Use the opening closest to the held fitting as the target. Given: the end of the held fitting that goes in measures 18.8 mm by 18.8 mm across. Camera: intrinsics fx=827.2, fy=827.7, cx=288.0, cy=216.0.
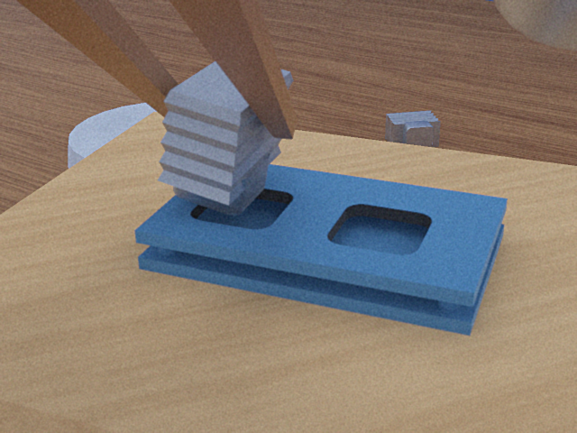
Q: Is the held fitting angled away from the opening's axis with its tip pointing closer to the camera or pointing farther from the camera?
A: farther

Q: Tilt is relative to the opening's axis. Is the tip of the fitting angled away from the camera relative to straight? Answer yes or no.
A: yes

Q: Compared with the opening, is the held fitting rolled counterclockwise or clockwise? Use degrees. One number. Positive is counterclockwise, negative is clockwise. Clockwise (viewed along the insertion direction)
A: 0

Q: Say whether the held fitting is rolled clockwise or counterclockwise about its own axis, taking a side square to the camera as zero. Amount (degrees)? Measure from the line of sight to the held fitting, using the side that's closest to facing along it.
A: clockwise, 22°

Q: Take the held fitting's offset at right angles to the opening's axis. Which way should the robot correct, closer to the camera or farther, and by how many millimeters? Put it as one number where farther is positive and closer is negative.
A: -5 mm

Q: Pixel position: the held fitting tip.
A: (219, 191)

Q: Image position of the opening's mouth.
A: (242, 205)

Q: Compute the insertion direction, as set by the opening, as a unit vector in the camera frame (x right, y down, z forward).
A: [0.02, 0.89, 0.46]

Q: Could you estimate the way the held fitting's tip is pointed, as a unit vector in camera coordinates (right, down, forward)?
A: [-0.15, 0.84, 0.52]

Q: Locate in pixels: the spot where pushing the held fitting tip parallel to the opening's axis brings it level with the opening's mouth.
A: (219, 197)
